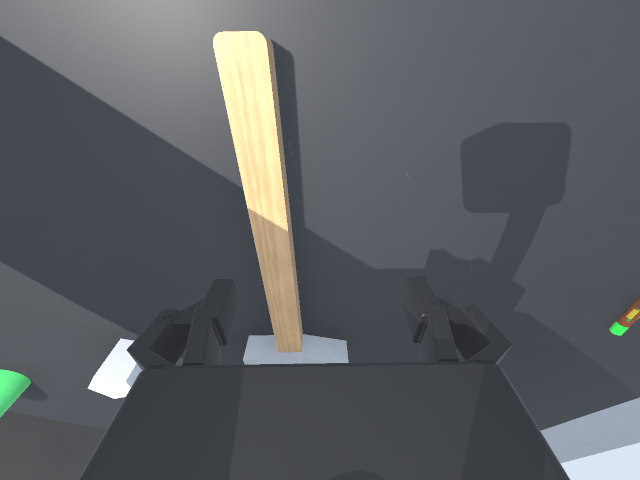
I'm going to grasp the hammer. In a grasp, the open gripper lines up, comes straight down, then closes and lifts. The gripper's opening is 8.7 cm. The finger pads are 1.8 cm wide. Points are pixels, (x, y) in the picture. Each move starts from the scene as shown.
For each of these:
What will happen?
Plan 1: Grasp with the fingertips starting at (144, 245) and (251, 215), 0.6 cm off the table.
A finger hits the hammer on the way in.
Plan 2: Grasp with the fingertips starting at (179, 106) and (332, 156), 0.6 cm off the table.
It swings in the fingers, since they grip too far from its center of mass.
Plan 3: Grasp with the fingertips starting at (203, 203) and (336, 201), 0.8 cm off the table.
It swings in the fingers, since they grip too far from its center of mass.
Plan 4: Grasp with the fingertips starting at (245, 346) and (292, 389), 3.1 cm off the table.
The fingers miss it, and close on air.
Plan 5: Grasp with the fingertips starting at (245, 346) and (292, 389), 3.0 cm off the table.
The fingers miss it, and close on air.
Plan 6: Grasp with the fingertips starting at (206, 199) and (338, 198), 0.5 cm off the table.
It swings in the fingers, since they grip too far from its center of mass.
